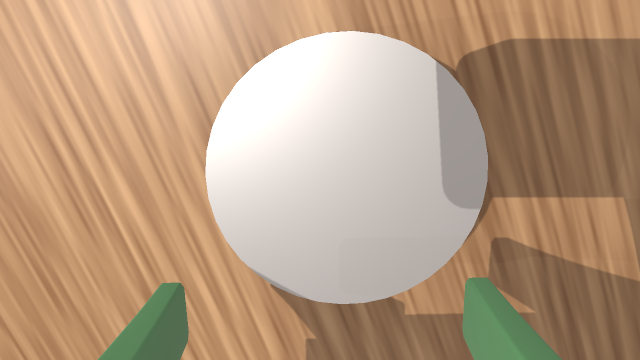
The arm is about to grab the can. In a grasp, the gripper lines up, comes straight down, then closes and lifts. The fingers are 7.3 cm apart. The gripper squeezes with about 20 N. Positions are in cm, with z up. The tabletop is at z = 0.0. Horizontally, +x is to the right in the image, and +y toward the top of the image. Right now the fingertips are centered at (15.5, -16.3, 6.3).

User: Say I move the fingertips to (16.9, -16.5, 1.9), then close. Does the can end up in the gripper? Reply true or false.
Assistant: false
